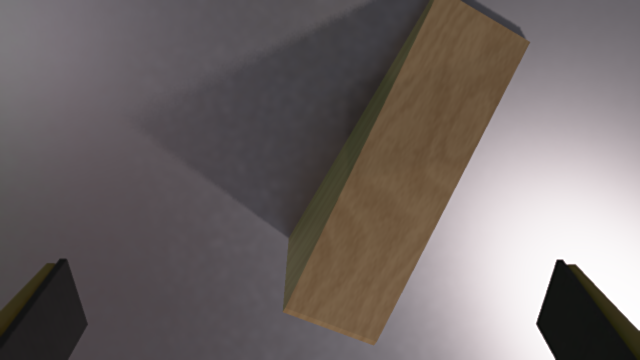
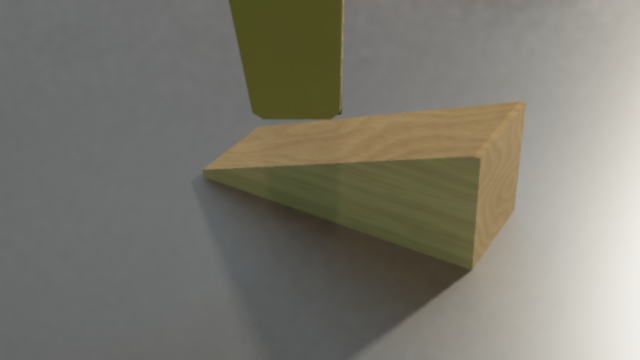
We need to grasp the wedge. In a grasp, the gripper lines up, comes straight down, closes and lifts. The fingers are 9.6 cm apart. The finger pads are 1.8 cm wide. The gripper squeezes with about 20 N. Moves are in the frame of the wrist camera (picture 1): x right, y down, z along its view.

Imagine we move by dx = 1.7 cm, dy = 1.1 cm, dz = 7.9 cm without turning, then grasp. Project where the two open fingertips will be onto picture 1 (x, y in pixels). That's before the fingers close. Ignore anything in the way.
(233, 270) and (489, 270)

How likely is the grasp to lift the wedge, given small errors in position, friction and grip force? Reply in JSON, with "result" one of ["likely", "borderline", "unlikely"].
{"result": "likely"}

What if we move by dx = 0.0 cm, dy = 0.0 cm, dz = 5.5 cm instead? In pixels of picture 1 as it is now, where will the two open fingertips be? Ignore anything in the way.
(166, 251) and (463, 251)

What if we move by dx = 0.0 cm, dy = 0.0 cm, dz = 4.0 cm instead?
(150, 259) and (480, 259)

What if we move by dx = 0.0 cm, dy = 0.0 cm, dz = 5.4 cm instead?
(165, 251) and (464, 252)

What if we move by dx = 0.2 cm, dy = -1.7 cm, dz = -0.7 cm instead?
(70, 209) and (573, 211)
